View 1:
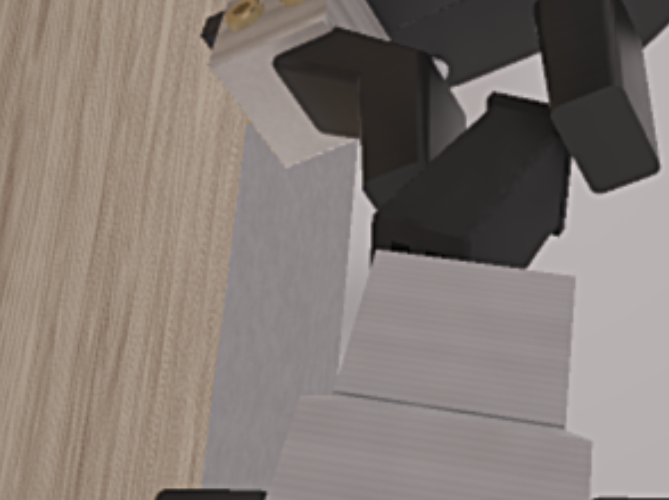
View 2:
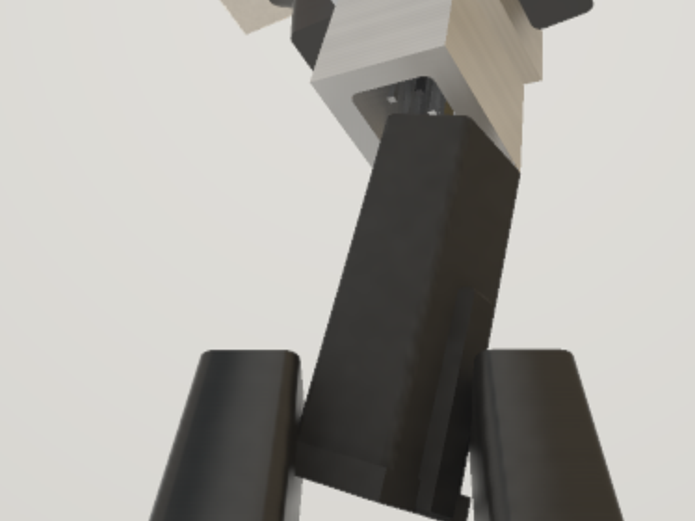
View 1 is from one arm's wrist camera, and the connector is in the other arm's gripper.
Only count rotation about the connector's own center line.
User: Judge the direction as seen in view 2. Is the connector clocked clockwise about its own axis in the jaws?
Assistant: no
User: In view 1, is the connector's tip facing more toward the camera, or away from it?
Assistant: toward
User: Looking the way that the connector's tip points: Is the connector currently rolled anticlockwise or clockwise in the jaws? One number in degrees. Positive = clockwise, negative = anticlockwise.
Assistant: -30
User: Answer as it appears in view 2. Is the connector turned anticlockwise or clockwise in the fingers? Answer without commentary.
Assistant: anticlockwise
